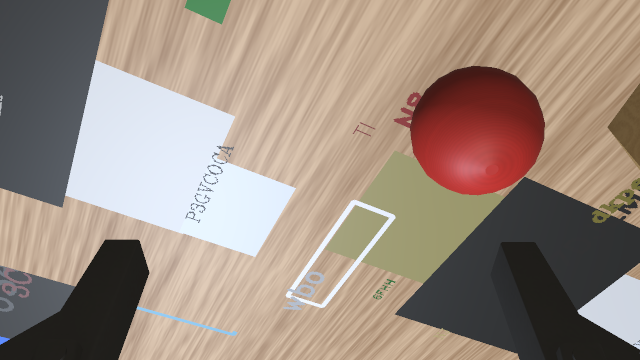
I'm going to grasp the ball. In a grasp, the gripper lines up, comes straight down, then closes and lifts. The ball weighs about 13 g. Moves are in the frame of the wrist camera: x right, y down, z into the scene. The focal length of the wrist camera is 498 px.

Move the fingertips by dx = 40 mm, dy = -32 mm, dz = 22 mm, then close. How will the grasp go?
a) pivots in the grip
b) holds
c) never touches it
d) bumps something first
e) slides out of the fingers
b

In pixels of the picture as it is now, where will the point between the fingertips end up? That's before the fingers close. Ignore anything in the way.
(473, 122)

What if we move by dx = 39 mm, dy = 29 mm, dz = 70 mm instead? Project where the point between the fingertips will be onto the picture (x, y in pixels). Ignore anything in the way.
(427, 309)
